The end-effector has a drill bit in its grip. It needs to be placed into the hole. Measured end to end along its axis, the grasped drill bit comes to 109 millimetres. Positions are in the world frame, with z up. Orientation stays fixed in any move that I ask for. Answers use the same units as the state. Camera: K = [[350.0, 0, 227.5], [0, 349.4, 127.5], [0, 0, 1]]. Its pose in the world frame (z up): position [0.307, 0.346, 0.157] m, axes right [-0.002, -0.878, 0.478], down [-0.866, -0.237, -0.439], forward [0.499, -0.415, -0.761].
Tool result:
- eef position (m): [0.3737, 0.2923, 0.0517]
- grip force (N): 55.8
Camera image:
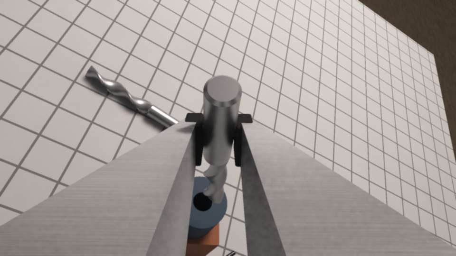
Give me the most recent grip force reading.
55.8 N

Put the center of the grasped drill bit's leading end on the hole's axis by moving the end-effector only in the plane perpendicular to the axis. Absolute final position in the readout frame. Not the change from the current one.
[0.3768, 0.2938, 0.0514]
